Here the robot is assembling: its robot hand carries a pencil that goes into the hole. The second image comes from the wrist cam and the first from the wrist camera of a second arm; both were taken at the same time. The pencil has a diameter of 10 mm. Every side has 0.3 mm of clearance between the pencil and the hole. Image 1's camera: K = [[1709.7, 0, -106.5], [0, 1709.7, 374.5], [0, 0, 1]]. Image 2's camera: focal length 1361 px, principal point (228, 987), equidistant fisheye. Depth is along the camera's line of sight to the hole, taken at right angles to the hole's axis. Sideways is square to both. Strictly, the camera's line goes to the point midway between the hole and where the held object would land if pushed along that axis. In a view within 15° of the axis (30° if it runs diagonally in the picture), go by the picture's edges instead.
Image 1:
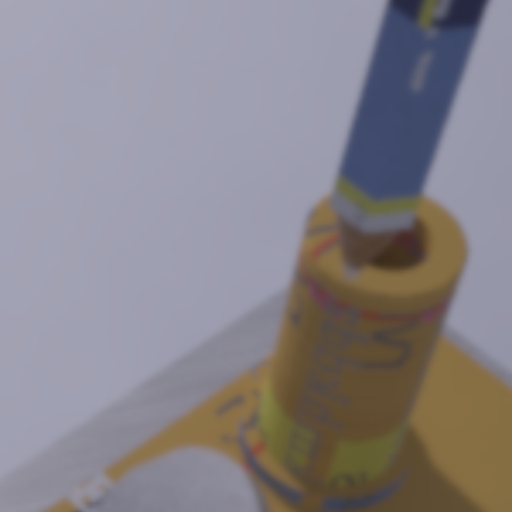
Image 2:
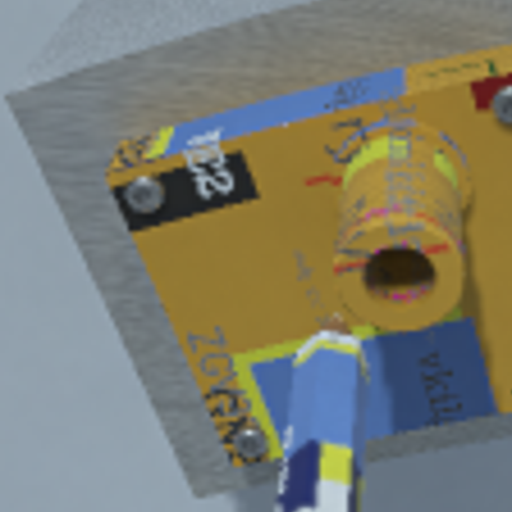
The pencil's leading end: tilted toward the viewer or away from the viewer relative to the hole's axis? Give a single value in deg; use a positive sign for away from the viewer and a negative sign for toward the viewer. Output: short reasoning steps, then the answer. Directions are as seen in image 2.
Leading end at (336, 316)
30 mm back along its center line: (326, 429)
If it were straight, that would be at (326, 424)
The difference has a component of 4.8 px away from the viewer
At about 6.5 px/mm, that's 4.8 / 6.5 = 0.7 mm
Its rear end leans asin(0.7 / 30) = 1° that way, so its leading end points toward the viewer
Answer: -1

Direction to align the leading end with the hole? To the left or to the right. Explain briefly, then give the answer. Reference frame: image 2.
Leading end at (336, 316), hole at (399, 278)
Gap along the axis ≈ 2.5 mm
Pushed straight in, it lands at (337, 309)
Its miss has a component of 60.3 px to the left
Scale that way ≈ 7.06 px/mm
Offset = 60.3 / 7.06 = 8.5 mm
Answer: Right

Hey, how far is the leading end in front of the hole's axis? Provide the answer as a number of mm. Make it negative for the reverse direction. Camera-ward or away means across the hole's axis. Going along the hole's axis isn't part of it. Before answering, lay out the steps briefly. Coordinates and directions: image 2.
Image 2: leading end at (336, 316), hole at (399, 278)
Image 1: leading end at (349, 277), hole at (386, 237)
Let g be the gap along the axis, d the offset away from image 2's camera, and s the offset to the right in image 2
s ≈ -8.5 mm
In image 2 it looks 6.0 mm out along the axis: 0.44 g + 0.9 d + 0.04 s = 6.0
In image 1 it looks -5.3 mm out along the axis: 0.71 g - 0.53 d + 0.46 s = -5.3
Solving: g = 2.4 mm, d = 5.9 mm
Answer: -5.9
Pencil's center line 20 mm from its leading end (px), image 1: (390, 148)
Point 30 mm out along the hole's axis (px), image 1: (449, 32)
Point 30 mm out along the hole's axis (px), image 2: (397, 380)
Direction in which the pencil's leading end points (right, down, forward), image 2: [0.10, -0.84, 0.53]
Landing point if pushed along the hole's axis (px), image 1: (345, 292)
